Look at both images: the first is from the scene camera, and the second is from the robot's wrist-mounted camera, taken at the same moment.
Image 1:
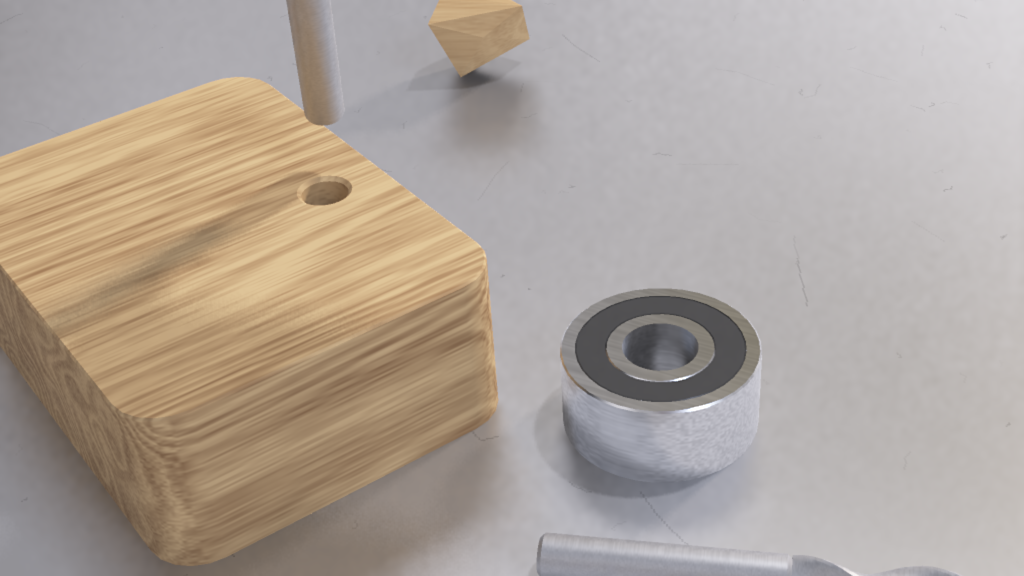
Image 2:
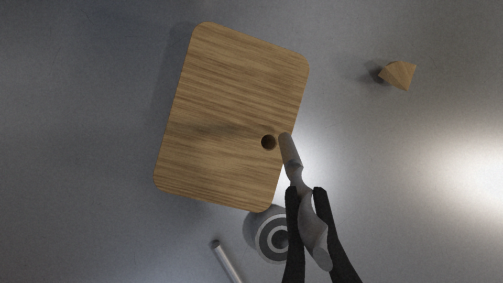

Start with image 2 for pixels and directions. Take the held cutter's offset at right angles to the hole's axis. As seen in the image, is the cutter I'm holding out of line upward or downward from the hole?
upward
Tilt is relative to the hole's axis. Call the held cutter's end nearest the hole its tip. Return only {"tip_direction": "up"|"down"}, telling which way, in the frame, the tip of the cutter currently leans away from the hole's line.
{"tip_direction": "up"}
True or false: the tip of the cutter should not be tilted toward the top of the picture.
True
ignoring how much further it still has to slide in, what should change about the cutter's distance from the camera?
make it closer
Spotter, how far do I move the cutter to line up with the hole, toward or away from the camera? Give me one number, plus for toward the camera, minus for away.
+4.6 mm
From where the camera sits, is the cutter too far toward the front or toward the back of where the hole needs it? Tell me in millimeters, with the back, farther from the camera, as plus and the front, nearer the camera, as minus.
+4.6 mm
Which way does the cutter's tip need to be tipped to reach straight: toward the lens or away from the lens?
Toward the lens, by 9°.
